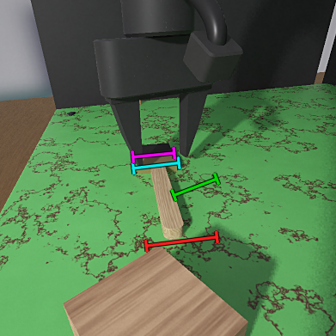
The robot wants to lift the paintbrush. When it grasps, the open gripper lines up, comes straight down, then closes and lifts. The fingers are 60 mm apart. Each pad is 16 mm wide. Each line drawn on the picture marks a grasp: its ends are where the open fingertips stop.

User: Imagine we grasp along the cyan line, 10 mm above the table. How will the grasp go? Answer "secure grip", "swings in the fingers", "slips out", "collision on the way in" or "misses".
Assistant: secure grip
